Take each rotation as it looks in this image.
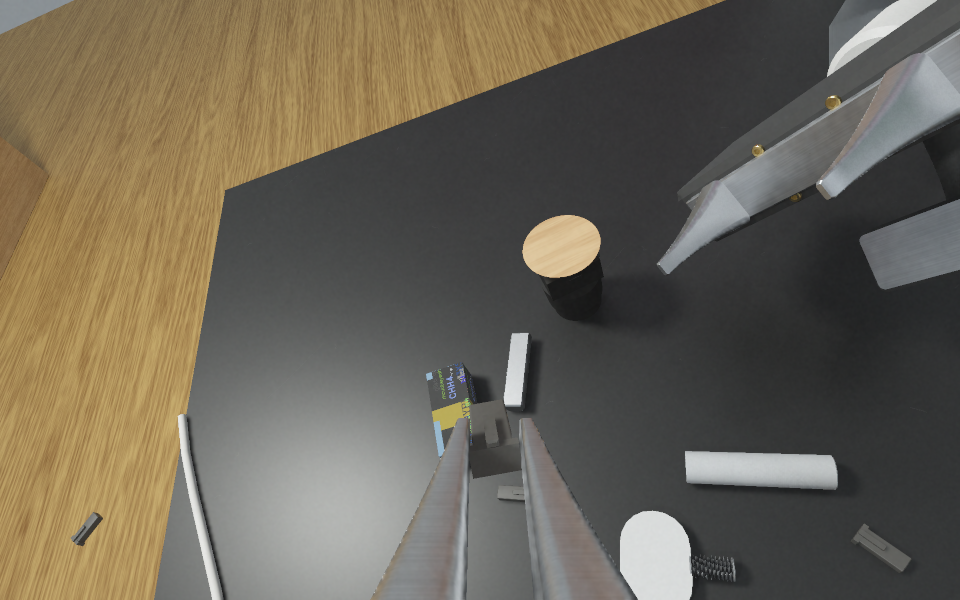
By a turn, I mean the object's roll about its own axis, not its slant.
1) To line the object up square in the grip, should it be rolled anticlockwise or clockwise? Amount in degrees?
clockwise, 9.5°
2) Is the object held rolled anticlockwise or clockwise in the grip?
anticlockwise
